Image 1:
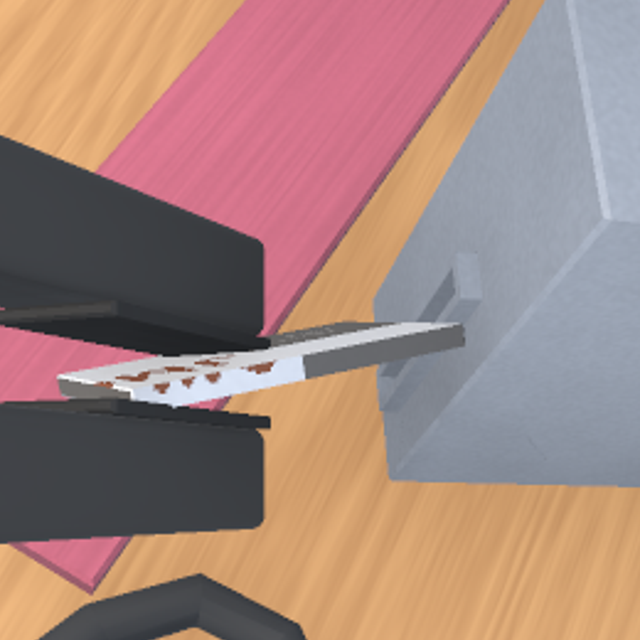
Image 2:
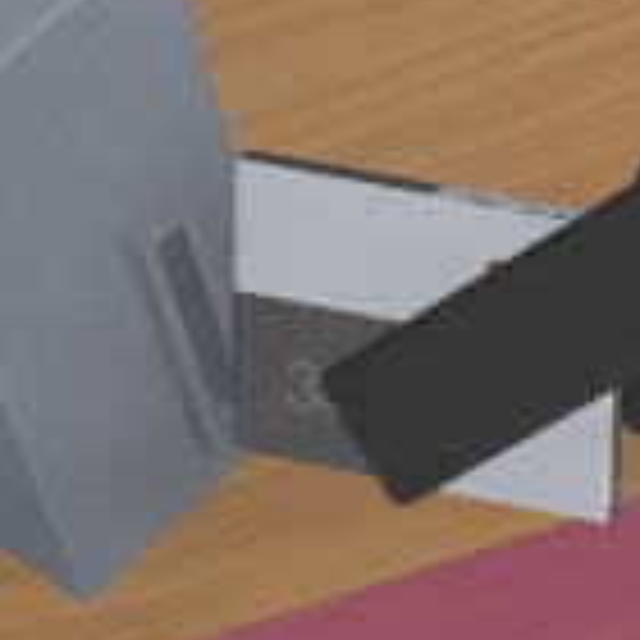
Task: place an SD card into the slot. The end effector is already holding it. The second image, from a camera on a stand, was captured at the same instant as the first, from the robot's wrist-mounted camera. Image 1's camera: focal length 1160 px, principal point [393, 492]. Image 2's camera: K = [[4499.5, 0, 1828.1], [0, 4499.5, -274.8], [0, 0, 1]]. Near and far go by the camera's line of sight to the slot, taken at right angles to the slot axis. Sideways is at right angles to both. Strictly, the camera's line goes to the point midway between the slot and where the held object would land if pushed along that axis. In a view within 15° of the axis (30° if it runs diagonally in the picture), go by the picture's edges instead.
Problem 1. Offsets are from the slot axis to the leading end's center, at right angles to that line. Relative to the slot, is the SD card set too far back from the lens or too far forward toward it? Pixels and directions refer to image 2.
Too far forward toward the lens, 3 mm.

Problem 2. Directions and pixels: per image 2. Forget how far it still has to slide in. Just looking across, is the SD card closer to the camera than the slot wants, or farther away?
closer

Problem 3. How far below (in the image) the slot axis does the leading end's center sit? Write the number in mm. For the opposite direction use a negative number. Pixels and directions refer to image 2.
-4

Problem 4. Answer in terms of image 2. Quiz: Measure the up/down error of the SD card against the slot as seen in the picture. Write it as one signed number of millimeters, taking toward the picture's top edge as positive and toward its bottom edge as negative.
+4 mm

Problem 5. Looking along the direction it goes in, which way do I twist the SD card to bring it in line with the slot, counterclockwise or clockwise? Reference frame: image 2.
Twist it 29° counterclockwise.

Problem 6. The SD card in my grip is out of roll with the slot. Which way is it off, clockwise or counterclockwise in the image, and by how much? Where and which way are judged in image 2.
Clockwise, by 29°.

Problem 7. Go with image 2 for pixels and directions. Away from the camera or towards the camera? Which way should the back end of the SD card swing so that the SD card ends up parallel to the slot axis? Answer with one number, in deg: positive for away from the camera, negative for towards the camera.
-3

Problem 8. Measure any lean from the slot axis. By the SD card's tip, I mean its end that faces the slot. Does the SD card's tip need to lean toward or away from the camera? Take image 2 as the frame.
It needs to lean away from the camera.

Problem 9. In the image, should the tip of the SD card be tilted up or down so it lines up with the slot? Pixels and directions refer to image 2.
up

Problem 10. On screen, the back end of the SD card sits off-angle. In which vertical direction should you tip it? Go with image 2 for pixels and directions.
Down

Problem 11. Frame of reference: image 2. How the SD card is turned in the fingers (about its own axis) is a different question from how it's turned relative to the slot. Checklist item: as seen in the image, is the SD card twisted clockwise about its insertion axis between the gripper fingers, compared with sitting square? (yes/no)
Yes

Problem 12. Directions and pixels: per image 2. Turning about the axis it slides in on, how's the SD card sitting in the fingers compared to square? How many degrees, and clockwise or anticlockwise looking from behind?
8 degrees clockwise
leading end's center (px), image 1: [400, 332]
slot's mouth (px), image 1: [413, 338]
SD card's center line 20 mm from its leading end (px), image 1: [217, 368]
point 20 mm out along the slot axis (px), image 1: [226, 326]
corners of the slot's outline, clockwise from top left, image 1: [452, 267], [455, 292], [381, 398], [379, 376]
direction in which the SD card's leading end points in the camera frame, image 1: [0.86, -0.23, 0.46]
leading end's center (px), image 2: [239, 299]
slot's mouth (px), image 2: [205, 334]
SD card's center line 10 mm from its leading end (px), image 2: [356, 322]
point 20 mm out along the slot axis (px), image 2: [394, 449]
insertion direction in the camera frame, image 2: [-0.85, -0.39, 0.35]
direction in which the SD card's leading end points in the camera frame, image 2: [-0.97, -0.15, 0.21]
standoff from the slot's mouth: 3 mm
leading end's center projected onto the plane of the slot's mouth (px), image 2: [210, 282]
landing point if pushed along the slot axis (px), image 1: [429, 334]

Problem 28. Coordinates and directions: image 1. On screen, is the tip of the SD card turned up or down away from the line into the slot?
up

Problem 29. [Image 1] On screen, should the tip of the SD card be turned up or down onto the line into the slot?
down
